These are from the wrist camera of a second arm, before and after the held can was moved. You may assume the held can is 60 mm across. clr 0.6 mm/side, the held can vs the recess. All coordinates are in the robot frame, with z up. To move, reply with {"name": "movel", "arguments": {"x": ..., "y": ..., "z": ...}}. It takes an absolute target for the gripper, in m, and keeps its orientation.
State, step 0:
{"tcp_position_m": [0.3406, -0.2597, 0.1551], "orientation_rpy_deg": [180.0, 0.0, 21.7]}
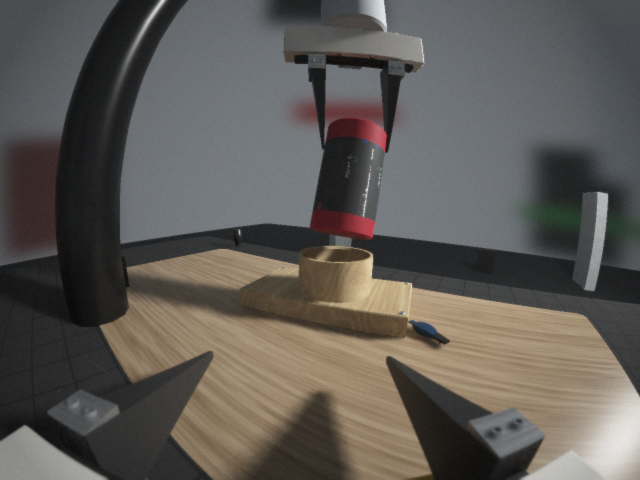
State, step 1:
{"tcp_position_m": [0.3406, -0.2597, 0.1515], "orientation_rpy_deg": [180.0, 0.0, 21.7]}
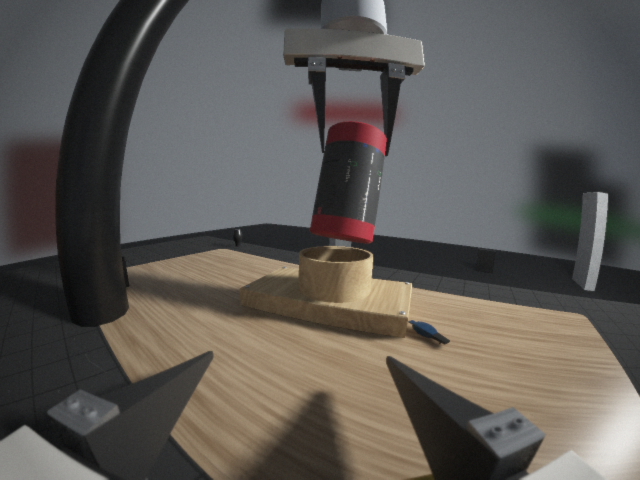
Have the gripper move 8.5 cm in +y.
{"name": "movel", "arguments": {"x": 0.3406, "y": -0.1747, "z": 0.1515}}

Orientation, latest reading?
[180.0, 0.0, 21.7]

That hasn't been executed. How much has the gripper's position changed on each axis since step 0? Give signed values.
[0.0000, 0.0000, -0.0036]
